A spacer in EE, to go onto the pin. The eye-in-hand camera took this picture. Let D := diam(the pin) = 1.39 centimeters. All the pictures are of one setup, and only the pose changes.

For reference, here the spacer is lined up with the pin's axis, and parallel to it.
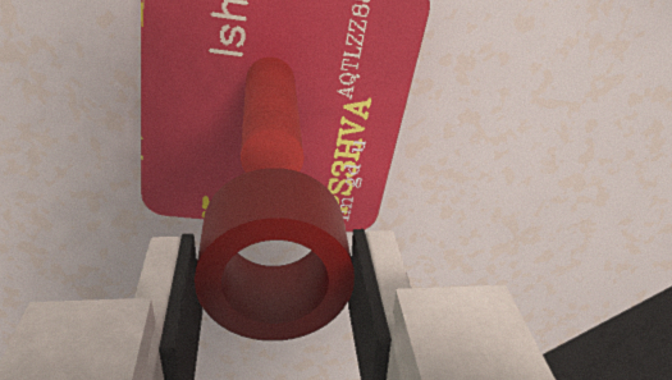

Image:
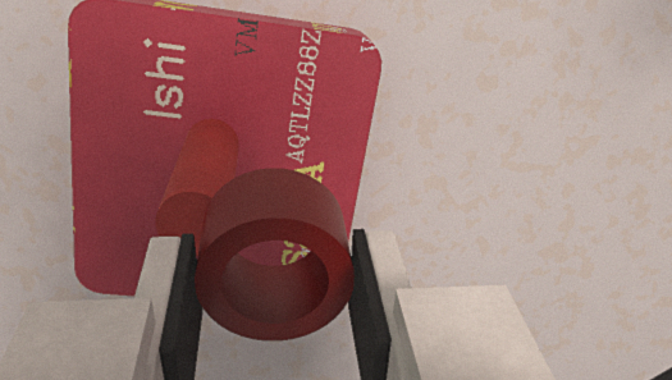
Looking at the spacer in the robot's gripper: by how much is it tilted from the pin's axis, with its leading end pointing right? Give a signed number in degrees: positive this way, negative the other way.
-1
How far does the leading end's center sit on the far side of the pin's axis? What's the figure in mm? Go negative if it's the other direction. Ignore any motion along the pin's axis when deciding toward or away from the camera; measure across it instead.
-4.8
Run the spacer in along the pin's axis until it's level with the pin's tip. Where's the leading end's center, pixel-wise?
(273, 211)

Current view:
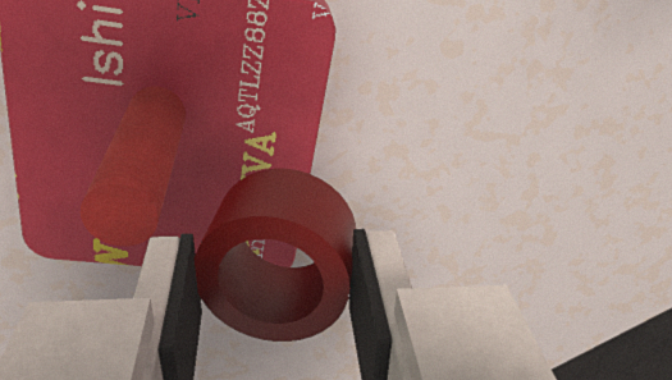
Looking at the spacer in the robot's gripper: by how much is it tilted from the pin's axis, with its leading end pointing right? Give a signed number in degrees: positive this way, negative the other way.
12
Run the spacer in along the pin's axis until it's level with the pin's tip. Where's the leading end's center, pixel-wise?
(286, 213)

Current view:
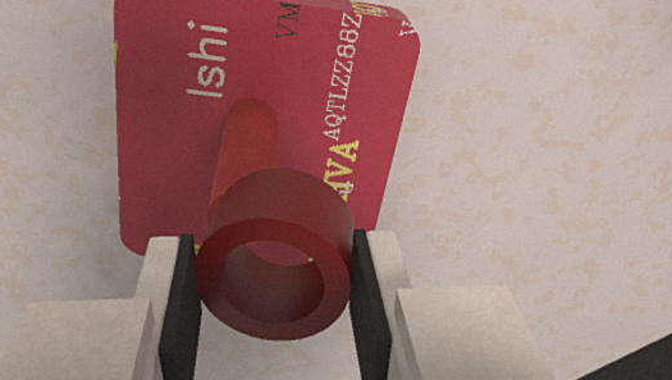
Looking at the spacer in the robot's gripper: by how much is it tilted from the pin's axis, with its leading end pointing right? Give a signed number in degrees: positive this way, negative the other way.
8
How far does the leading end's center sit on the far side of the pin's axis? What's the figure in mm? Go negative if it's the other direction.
-7.4
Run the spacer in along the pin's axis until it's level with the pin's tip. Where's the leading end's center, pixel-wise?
(285, 190)

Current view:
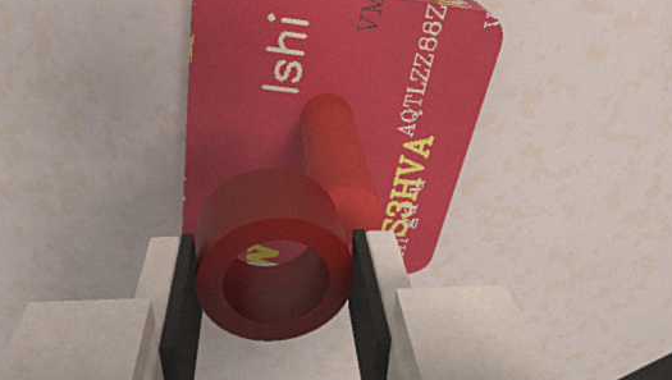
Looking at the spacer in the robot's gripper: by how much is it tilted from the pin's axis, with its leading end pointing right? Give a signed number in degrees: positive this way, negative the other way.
-4
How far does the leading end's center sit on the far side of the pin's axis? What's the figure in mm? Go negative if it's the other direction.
-4.8
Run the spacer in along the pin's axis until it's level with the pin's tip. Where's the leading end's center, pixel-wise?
(268, 205)

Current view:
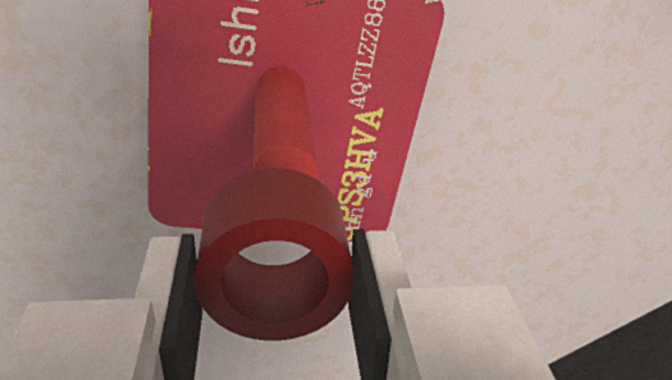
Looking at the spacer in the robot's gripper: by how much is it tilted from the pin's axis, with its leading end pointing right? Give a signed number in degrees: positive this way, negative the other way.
0
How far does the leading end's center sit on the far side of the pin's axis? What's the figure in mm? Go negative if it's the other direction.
-1.6
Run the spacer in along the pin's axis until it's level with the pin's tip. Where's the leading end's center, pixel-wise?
(272, 168)

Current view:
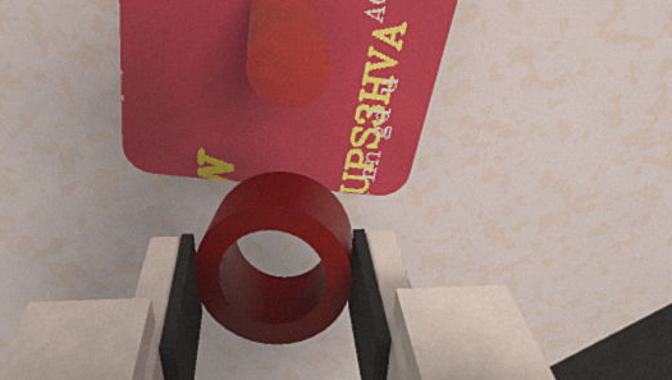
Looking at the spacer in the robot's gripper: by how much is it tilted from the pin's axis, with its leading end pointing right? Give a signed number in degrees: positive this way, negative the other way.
7
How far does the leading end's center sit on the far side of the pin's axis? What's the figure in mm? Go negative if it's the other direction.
30.2
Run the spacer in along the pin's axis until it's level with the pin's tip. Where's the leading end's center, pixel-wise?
(282, 222)

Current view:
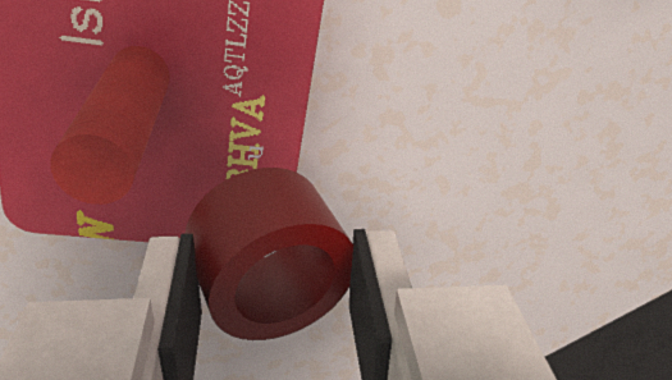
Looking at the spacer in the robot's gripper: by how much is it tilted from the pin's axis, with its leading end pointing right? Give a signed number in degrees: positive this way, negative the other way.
-20
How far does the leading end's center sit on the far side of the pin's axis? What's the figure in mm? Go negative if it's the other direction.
0.6
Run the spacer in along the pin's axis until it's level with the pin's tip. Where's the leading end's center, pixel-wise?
(255, 211)
